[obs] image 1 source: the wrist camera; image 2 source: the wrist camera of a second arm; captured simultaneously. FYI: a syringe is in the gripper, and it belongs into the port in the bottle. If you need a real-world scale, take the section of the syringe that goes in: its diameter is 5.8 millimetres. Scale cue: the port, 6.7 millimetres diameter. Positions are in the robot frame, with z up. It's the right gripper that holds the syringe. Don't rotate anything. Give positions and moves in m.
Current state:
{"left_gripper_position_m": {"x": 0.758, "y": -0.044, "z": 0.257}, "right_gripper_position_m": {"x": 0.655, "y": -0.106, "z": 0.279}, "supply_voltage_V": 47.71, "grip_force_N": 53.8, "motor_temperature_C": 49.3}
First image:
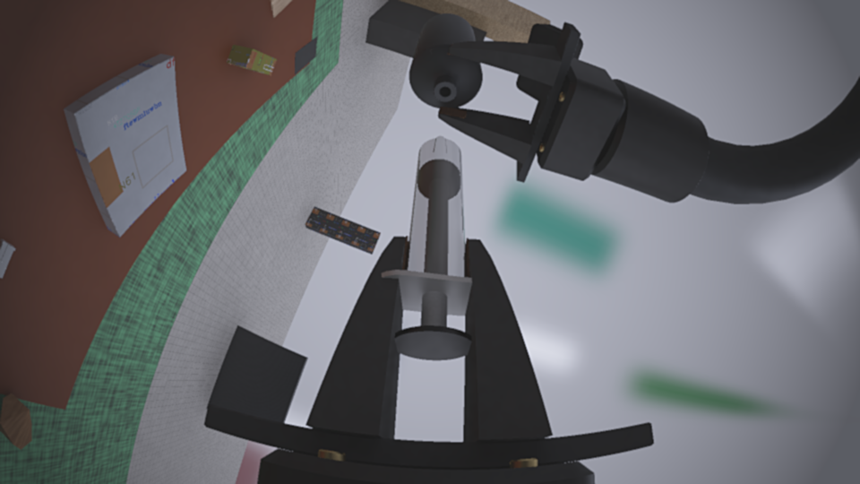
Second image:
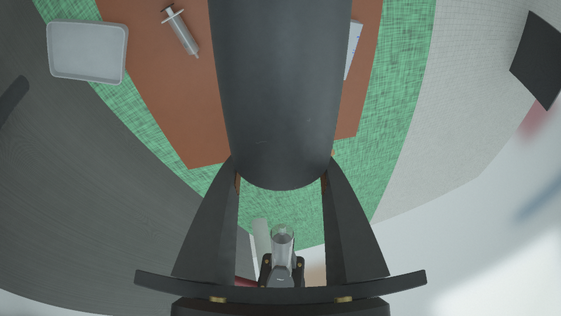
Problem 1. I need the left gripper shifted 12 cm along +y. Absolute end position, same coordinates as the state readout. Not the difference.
{"x": 0.758, "y": 0.076, "z": 0.257}
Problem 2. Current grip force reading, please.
53.8 N
